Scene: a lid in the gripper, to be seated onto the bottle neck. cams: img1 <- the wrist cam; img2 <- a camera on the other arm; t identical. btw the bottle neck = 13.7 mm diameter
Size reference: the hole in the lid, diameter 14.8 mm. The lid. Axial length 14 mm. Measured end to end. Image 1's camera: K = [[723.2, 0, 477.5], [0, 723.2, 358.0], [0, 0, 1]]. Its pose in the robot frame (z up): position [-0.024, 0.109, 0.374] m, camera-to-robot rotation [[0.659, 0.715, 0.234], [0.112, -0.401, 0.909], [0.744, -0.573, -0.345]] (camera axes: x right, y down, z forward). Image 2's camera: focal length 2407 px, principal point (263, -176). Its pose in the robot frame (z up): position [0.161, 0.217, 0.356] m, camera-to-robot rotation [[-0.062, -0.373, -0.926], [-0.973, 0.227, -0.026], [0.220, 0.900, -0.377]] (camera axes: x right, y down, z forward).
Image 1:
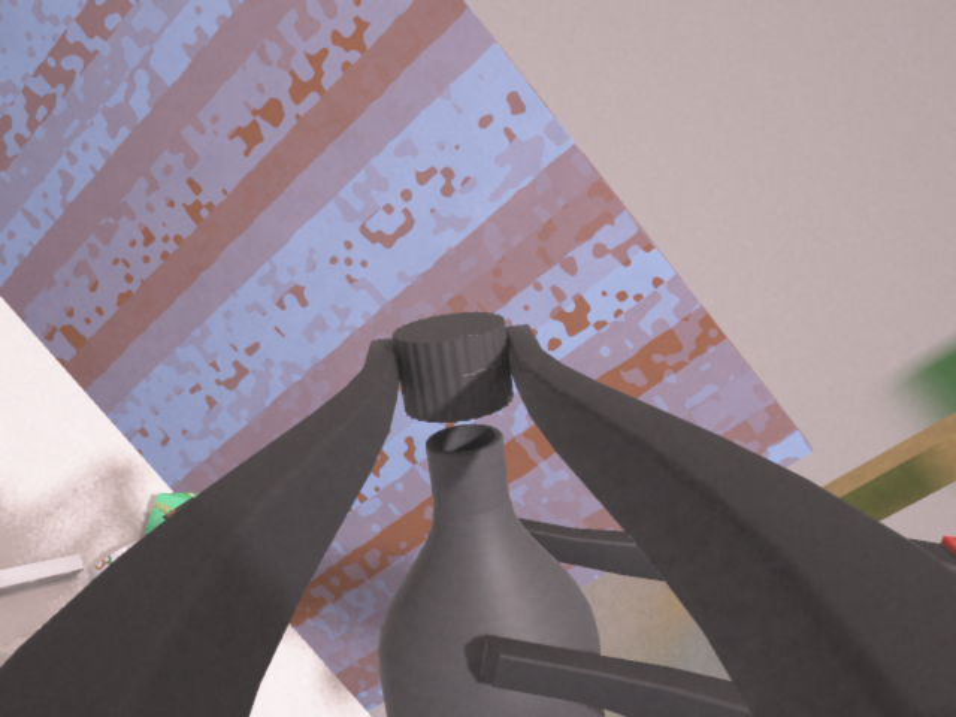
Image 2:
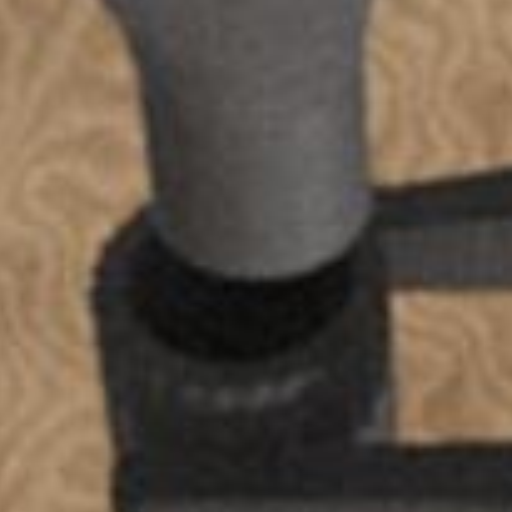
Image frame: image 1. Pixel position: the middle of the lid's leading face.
(459, 401)
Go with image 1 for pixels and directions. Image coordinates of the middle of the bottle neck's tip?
(464, 438)
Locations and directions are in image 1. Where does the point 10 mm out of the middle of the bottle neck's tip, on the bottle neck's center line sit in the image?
(457, 384)
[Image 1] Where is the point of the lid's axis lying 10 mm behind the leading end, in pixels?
(451, 347)
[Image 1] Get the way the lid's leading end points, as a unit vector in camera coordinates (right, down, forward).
[0.13, 0.95, 0.29]
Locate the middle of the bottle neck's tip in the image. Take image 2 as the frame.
(262, 202)
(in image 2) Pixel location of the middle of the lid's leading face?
(239, 276)
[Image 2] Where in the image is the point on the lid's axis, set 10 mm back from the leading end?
(250, 387)
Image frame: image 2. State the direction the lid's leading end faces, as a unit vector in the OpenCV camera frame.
[-0.07, -0.83, -0.56]
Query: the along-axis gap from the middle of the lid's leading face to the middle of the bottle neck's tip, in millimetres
6.1
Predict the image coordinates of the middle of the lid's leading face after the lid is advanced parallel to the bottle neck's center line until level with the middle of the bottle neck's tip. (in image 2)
(231, 202)
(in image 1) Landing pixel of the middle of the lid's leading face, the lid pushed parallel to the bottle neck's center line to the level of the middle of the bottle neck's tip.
(463, 434)
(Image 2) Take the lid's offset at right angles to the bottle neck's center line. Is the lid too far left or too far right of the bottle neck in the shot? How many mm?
Left, 1.9 mm
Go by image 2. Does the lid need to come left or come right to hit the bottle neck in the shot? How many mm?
Right, 1.9 mm
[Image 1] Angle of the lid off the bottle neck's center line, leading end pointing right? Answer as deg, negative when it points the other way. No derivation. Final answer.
+1
